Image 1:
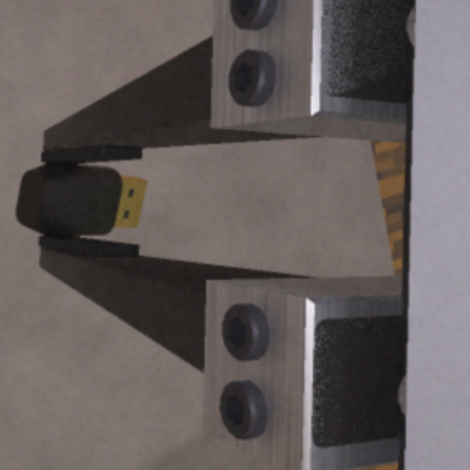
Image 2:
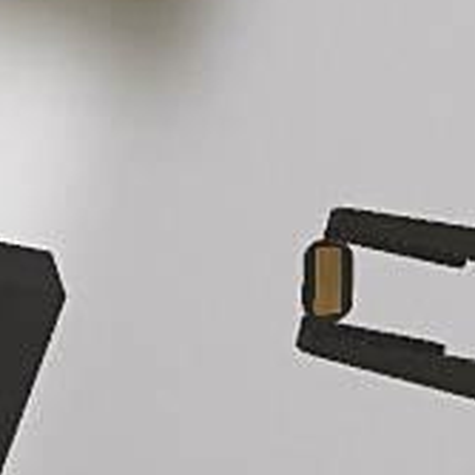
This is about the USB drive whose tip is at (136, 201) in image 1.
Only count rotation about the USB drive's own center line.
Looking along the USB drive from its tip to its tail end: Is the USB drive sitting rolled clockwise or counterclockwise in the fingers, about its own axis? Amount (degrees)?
Counterclockwise, 13.6 degrees
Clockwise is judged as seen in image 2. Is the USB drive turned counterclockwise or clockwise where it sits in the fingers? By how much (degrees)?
Counterclockwise, 13.6 degrees
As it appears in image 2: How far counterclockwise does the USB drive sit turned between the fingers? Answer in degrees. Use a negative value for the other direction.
13.6
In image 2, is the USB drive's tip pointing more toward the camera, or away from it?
Toward
